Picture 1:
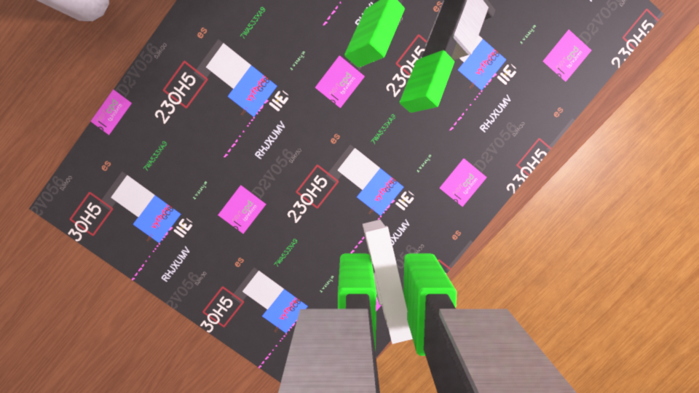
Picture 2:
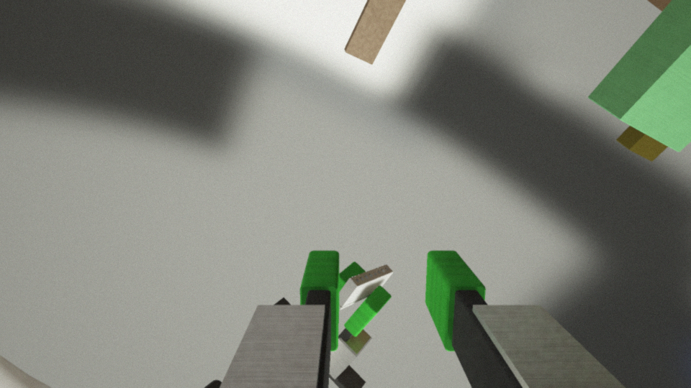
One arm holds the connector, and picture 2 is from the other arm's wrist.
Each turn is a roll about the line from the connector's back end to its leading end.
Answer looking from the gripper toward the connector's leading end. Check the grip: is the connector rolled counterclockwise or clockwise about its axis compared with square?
Counterclockwise
